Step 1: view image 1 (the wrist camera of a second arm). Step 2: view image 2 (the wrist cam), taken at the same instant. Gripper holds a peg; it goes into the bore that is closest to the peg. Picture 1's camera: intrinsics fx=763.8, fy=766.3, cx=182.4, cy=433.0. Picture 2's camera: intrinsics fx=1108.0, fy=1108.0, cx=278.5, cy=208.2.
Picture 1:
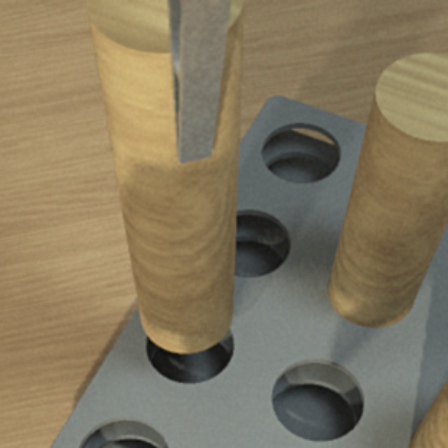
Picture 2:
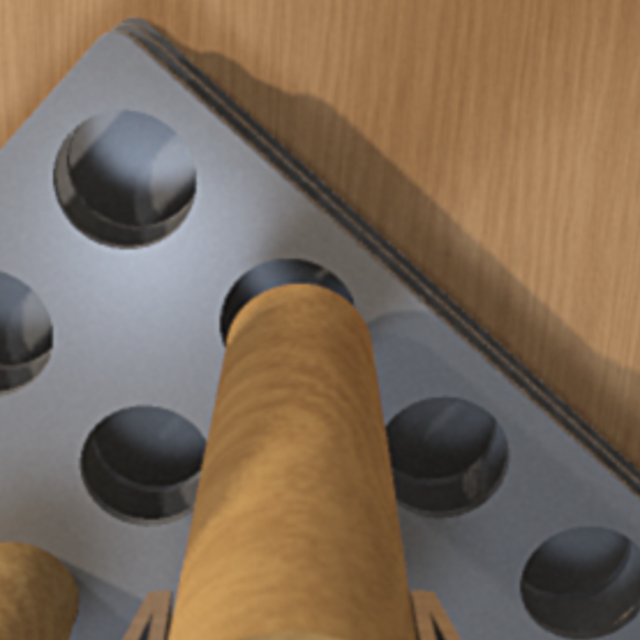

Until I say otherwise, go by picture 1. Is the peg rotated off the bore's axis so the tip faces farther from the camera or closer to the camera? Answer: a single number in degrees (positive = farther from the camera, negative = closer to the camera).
1.1
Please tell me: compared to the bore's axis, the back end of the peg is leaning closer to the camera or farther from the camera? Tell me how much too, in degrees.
1.1 degrees closer
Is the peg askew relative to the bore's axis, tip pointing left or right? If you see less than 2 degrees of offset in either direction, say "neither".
neither
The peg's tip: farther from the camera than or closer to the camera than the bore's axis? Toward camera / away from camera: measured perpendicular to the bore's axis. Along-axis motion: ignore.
farther
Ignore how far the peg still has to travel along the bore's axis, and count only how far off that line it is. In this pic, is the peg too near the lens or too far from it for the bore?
Too far
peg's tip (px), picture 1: [186, 312]
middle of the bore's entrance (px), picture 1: [190, 344]
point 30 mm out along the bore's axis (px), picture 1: [187, 294]
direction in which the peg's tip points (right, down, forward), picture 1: [0.04, 0.39, 0.92]
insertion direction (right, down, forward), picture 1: [0.03, 0.41, 0.91]
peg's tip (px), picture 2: [299, 353]
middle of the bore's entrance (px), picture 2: [288, 324]
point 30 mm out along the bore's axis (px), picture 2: [288, 380]
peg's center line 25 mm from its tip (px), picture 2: [298, 405]
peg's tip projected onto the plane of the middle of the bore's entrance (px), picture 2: [298, 323]
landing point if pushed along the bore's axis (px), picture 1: [188, 339]
